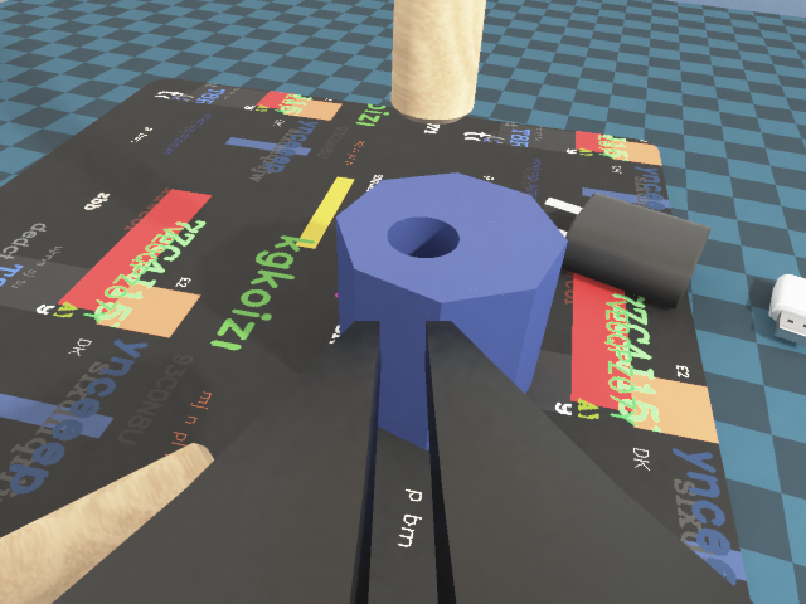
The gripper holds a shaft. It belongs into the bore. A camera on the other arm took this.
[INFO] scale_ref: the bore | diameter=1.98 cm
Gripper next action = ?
It's lined up and straight, so guide it straight in.
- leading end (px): (431,110)
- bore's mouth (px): (423,236)
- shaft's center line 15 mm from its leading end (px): (436,45)
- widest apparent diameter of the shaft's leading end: 65 px
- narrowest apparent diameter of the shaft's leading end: 27 px
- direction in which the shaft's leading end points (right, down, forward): [-0.04, 0.76, 0.65]
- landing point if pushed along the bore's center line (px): (422,236)
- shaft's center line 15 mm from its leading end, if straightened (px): (436,45)
